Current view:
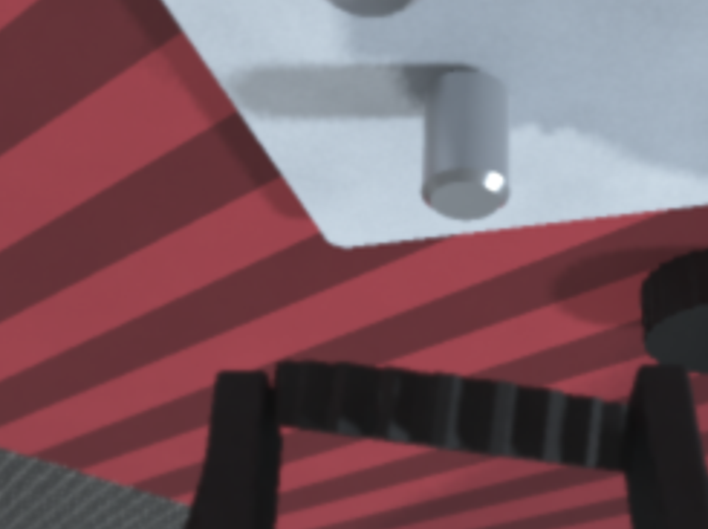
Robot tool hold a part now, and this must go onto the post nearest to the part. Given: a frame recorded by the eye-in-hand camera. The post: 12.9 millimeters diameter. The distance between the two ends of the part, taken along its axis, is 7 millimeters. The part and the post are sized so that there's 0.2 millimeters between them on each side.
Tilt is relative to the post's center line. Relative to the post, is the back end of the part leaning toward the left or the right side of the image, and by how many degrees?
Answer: Toward the left side, 6.5 degrees

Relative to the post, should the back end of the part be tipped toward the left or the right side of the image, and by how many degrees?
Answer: Toward the right side, 6.5 degrees

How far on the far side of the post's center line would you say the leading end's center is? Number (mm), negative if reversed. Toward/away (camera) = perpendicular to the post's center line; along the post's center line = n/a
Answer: -14.2

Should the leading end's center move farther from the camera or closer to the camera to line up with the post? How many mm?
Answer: 14.2 mm farther

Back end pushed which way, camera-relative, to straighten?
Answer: Toward the camera.

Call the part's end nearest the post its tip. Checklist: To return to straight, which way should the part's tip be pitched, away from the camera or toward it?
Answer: The tip should be pitched 19.7° away from the camera.

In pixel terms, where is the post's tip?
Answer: (465, 201)

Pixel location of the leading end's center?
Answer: (456, 387)

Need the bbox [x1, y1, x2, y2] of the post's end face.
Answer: [430, 181, 500, 220]

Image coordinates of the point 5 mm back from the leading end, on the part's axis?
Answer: (450, 431)

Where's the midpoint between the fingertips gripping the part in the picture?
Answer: (452, 402)

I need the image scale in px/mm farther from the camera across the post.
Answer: 3.8

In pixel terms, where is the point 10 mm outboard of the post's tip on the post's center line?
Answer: (464, 261)

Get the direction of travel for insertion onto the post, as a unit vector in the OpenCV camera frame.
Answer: [0.01, -0.86, 0.51]

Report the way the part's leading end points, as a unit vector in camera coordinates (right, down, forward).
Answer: [0.13, -0.97, 0.19]

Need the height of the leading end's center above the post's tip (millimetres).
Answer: 35.1

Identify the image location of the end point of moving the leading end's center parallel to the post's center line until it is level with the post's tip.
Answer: (460, 142)

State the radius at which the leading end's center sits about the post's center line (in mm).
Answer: 14.2
